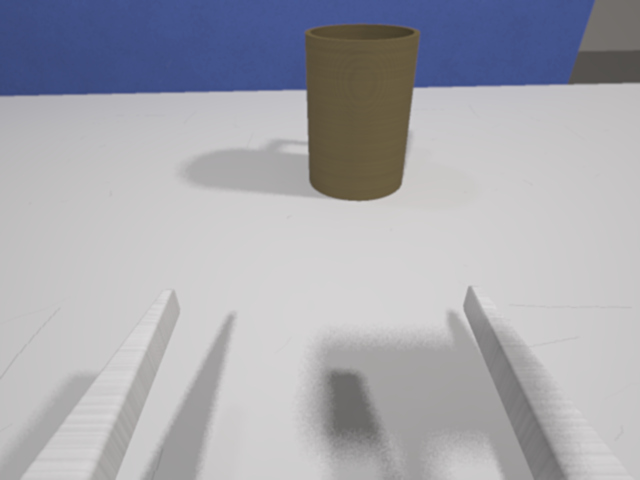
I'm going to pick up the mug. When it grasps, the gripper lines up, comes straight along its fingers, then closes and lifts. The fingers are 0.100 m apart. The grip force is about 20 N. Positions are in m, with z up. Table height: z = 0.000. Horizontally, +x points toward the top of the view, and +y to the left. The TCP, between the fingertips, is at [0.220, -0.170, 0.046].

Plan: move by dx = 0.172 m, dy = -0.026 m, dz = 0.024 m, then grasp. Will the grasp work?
Yes.

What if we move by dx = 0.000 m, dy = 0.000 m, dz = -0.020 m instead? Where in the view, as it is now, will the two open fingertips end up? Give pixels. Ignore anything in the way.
[188, 337] and [455, 334]

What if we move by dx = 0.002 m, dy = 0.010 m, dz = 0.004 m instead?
[147, 288] and [437, 285]

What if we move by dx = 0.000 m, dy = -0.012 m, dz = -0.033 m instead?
[227, 360] and [480, 357]

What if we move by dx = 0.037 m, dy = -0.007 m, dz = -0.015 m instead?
[224, 265] and [448, 263]

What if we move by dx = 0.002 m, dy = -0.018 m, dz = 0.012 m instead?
[224, 268] and [523, 264]
